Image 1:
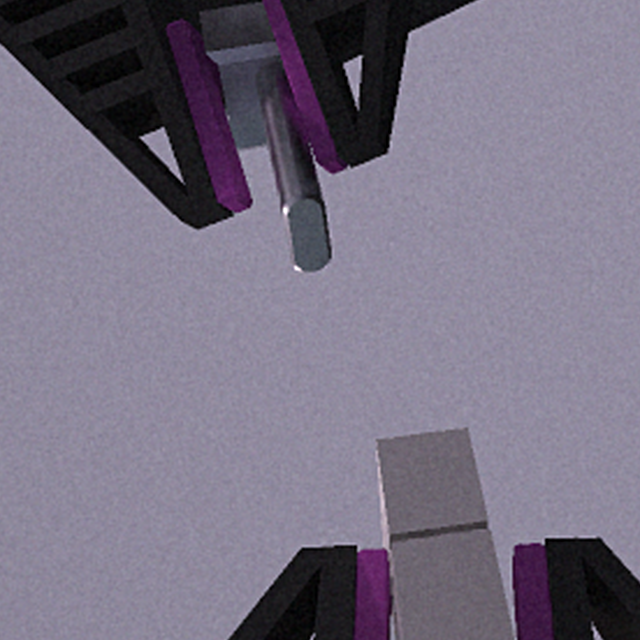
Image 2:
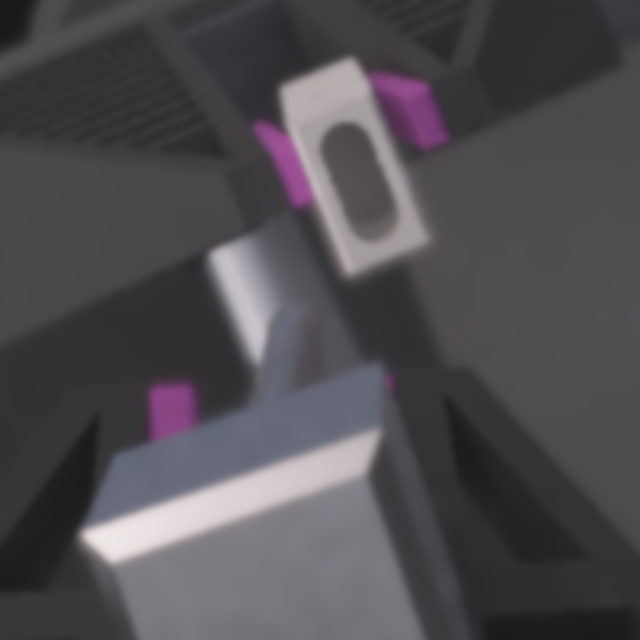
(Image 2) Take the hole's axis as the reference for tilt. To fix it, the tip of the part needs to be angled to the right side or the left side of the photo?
It needs to be angled to the left side.
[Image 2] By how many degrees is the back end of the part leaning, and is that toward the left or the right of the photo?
4°, toward the left.
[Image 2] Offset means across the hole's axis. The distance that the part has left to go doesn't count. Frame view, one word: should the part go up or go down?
up
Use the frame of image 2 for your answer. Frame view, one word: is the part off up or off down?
down
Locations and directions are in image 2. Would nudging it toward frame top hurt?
No
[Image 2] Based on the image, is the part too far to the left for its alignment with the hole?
Yes
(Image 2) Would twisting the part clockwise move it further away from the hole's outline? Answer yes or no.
Yes
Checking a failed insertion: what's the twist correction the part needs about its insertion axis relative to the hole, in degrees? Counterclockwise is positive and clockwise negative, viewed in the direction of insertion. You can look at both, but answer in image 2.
3°
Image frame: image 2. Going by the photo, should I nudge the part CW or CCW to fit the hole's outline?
Nudge it 3° CCW.
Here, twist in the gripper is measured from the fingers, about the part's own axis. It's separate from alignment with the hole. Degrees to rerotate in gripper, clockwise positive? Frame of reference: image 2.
+17°
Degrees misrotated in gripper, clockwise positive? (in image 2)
-17°
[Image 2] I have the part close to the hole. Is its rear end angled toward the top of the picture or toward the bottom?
Bottom
